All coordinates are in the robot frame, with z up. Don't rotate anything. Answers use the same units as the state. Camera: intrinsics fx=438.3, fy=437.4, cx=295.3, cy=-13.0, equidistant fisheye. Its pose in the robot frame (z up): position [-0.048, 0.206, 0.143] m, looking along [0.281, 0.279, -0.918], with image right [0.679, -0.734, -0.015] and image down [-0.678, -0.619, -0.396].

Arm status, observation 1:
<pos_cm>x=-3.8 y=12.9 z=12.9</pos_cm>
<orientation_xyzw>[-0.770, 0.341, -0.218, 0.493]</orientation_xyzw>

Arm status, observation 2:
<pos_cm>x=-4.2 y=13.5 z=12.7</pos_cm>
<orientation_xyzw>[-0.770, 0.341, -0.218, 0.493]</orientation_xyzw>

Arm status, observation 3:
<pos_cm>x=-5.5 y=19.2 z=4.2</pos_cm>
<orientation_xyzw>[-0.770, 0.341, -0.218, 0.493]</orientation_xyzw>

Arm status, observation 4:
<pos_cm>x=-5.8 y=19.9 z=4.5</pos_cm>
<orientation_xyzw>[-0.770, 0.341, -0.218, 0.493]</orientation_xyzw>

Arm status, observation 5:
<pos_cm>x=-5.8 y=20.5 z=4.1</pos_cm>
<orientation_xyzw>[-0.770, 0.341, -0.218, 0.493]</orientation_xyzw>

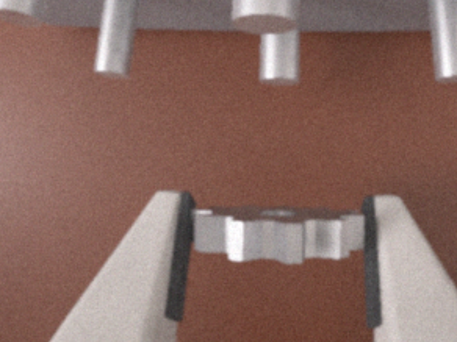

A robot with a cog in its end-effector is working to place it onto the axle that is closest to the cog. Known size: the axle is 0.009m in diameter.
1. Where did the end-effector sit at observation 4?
x=-5.8 y=19.9 z=4.5

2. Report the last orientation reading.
[-0.770, 0.341, -0.218, 0.493]

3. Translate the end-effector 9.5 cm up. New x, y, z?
x=-5.8 y=20.5 z=13.6
